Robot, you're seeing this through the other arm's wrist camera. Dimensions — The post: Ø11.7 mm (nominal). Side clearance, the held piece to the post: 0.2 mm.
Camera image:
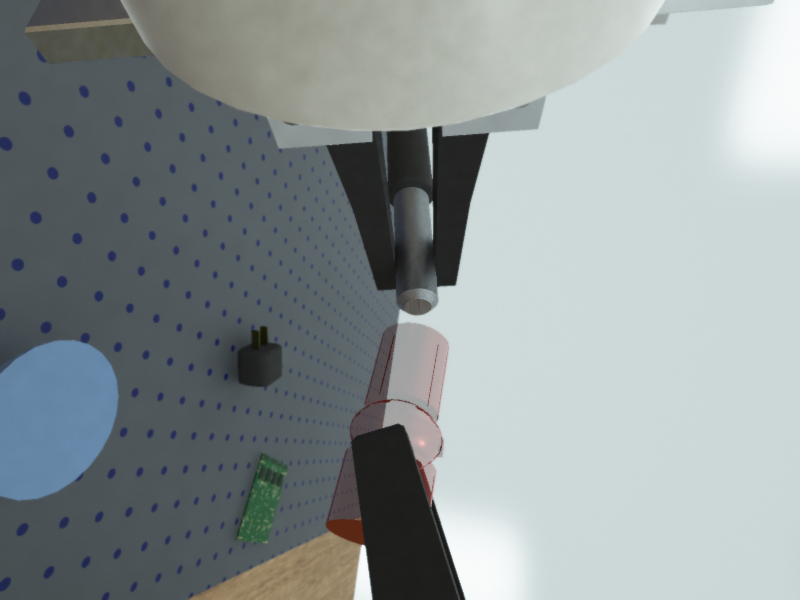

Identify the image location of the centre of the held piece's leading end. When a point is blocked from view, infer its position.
[415, 342]

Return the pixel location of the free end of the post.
[417, 307]

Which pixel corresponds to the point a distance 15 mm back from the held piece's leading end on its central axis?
[405, 392]

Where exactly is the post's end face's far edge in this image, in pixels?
[418, 315]

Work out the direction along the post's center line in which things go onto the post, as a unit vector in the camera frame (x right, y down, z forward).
[-0.03, -0.80, 0.60]

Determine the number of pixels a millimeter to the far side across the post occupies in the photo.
2.2

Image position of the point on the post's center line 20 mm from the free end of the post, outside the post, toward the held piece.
[421, 372]

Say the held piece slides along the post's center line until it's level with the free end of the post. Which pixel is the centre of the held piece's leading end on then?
[413, 310]

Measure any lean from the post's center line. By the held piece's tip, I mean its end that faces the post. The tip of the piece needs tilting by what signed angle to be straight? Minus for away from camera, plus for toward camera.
+3°

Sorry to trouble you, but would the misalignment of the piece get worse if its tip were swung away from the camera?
Yes

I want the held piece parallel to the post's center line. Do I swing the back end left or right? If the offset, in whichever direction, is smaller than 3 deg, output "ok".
Right

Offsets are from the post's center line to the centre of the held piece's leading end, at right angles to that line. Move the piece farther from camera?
No

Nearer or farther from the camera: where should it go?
nearer
